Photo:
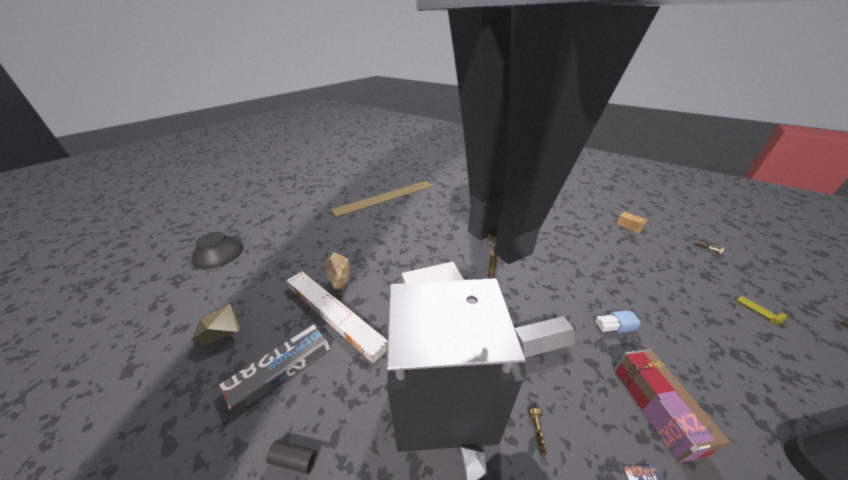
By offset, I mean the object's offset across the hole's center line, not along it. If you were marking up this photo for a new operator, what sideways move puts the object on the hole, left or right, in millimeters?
Left, 8.1 mm

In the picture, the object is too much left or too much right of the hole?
Too much right

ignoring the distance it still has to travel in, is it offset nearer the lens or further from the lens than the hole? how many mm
nearer the lens, 6.5 mm

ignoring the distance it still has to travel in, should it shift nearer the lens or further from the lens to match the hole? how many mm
further from the lens, 6.5 mm
